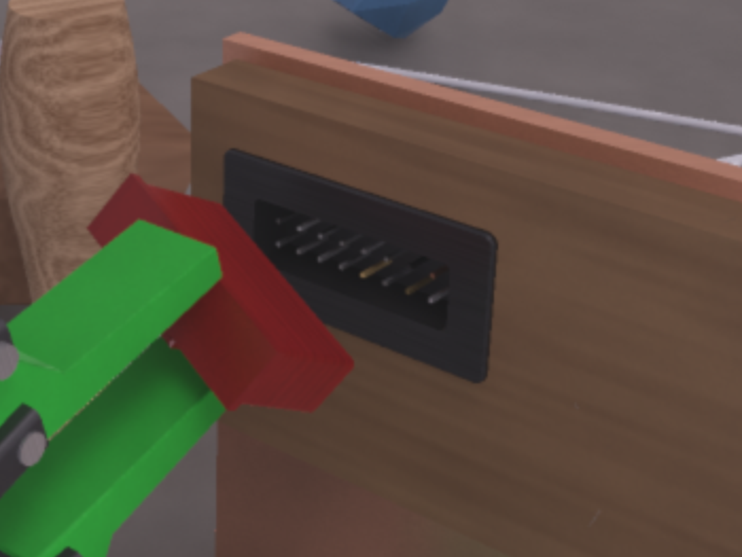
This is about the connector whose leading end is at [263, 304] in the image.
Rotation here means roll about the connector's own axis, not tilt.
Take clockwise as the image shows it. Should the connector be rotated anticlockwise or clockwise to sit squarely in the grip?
Anticlockwise
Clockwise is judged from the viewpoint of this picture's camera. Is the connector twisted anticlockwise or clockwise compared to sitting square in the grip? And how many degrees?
25.0° clockwise
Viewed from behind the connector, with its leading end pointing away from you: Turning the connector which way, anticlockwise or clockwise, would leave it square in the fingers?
Anticlockwise
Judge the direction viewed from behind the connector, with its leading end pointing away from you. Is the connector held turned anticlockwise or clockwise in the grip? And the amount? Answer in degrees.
25.0° clockwise
